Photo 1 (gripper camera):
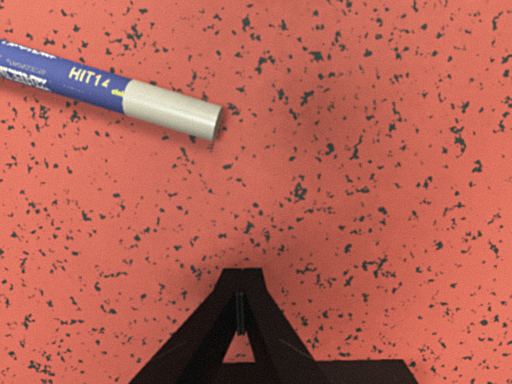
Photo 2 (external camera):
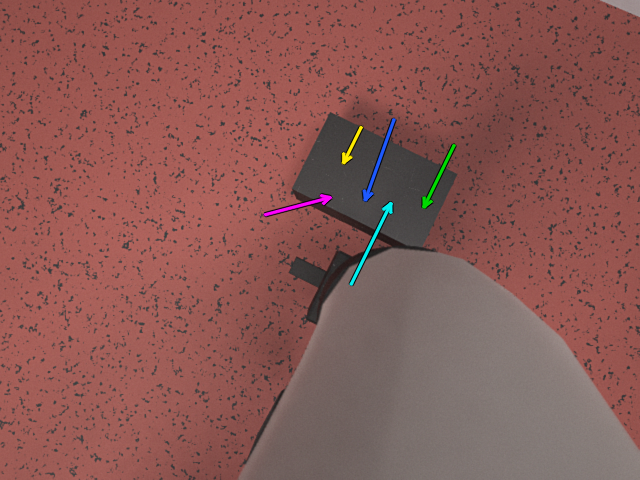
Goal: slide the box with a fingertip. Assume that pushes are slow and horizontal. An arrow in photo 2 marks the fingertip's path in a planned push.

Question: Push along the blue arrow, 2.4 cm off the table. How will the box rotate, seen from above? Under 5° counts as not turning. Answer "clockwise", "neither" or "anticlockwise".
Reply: neither

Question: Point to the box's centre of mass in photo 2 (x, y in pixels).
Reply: (370, 187)
